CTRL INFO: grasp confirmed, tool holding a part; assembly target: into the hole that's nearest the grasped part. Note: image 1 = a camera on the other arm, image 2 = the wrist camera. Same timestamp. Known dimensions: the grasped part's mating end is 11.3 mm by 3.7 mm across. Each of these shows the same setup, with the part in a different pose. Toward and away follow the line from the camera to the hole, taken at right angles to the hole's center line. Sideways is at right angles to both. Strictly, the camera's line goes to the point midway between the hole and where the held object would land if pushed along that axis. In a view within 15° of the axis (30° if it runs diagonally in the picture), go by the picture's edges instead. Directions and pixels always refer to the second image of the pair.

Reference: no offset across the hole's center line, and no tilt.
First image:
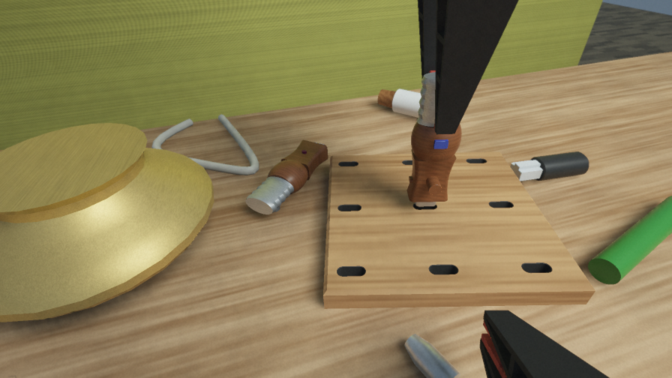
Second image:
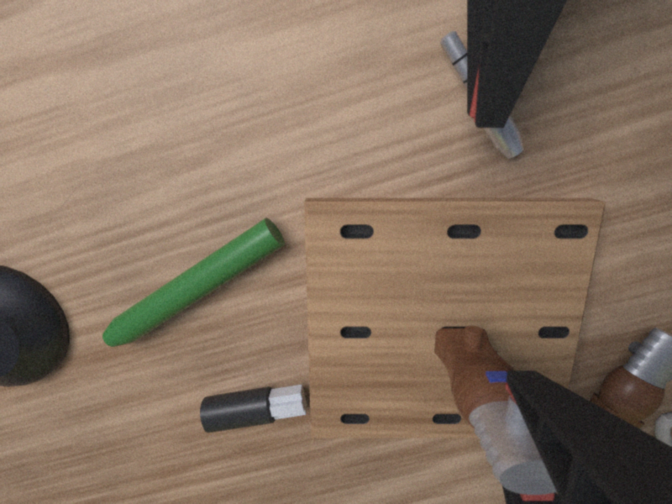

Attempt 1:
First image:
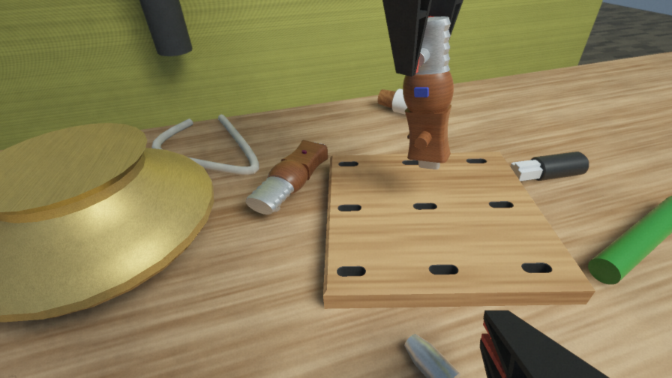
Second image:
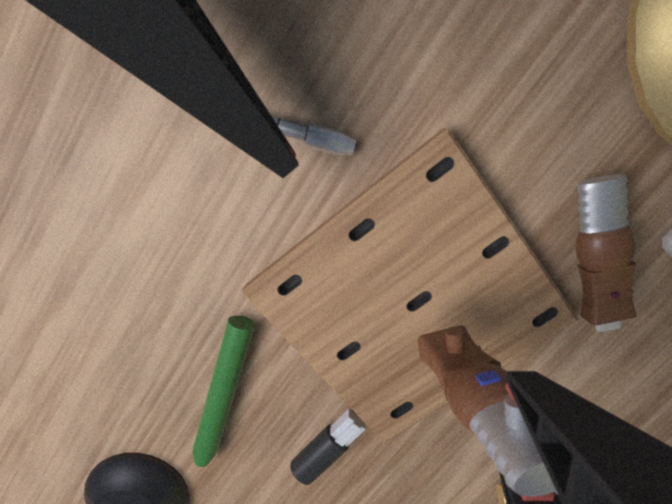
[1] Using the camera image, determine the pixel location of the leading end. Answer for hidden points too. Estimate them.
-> (436, 335)

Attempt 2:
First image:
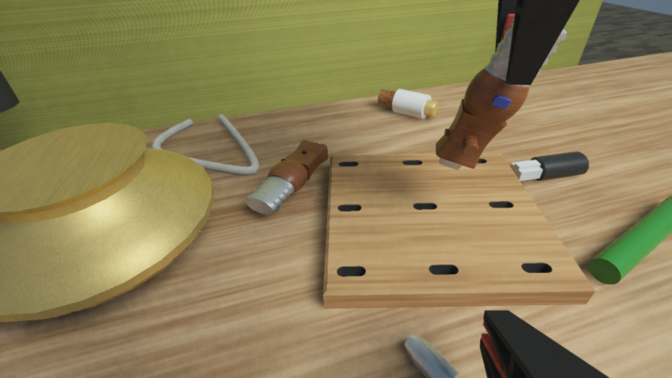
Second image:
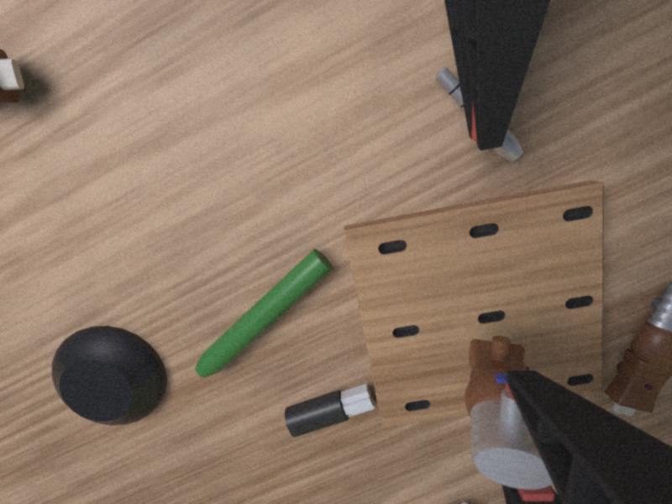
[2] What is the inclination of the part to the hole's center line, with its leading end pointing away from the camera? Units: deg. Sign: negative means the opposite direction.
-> 16
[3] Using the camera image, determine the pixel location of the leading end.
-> (494, 349)
